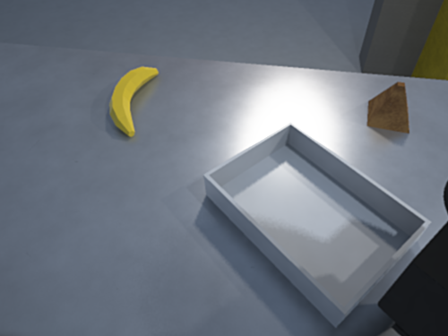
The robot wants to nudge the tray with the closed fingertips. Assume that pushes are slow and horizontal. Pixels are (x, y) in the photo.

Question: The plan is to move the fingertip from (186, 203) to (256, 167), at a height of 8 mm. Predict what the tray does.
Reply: It slides, and turns clockwise by about 30° (seen from above).

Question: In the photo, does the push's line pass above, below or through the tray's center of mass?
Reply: Above it

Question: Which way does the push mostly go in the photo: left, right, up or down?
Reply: right
